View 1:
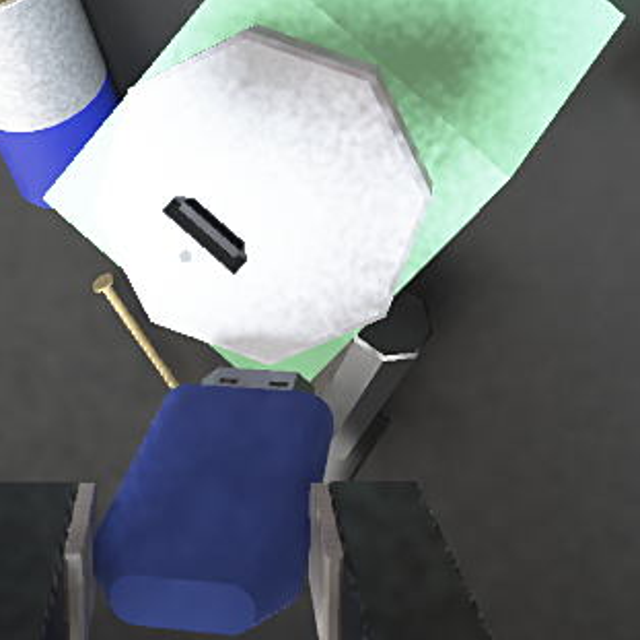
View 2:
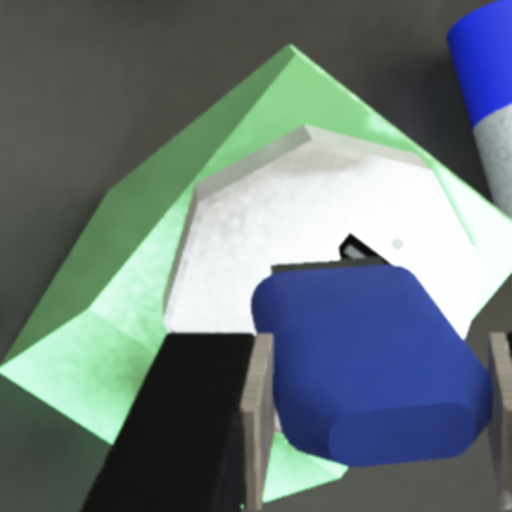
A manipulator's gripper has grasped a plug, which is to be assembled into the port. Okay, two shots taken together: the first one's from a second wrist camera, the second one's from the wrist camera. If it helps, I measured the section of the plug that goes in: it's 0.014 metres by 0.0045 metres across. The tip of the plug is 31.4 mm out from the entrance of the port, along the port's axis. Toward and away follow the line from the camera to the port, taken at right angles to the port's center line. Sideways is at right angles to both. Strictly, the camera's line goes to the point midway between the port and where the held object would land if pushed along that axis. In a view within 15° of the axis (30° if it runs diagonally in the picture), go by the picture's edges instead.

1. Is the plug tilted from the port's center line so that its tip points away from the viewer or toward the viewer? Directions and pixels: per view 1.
toward
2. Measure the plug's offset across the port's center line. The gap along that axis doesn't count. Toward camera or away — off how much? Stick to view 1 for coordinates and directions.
4.5 mm away from the camera.
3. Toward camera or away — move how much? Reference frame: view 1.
4.5 mm toward the camera.
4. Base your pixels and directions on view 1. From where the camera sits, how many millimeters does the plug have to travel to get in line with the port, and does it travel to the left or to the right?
16.0 mm, to the left
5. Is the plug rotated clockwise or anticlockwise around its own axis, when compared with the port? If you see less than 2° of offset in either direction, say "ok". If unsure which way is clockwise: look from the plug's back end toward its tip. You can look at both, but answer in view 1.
anticlockwise
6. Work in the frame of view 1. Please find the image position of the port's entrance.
x=208, y=231
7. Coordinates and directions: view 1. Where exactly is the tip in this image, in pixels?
x=258, y=385
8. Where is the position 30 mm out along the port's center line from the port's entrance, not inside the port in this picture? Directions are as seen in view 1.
x=164, y=290
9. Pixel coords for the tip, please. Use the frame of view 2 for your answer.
x=325, y=277
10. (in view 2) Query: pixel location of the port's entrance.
x=375, y=270
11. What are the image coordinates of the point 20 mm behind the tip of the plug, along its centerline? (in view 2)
x=351, y=330
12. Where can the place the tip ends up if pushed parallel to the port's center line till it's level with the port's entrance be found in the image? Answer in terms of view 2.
x=295, y=205
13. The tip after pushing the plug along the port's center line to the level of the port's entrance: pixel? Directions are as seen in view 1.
x=288, y=307
